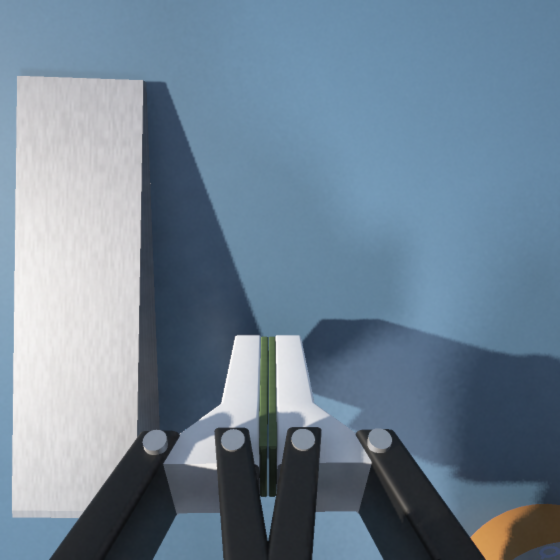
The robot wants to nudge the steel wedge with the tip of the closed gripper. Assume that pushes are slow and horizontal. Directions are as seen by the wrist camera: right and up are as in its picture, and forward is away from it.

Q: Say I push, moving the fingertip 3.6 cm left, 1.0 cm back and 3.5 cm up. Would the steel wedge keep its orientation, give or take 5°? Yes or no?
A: No

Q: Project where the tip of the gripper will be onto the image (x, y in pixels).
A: [117, 226]

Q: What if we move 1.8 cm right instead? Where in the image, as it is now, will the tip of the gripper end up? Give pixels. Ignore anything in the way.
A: [338, 363]
